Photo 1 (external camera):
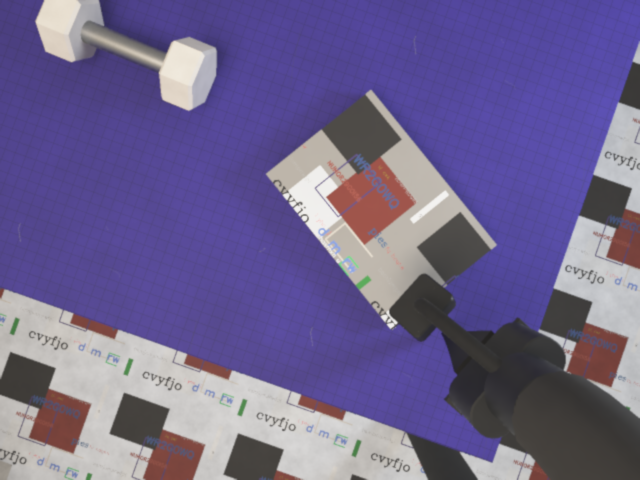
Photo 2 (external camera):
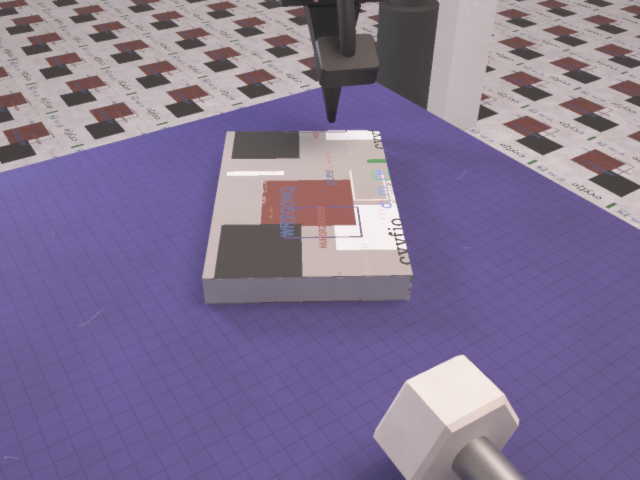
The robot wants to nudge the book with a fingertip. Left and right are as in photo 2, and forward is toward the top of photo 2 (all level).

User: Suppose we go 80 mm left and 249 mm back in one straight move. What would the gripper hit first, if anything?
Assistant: The book
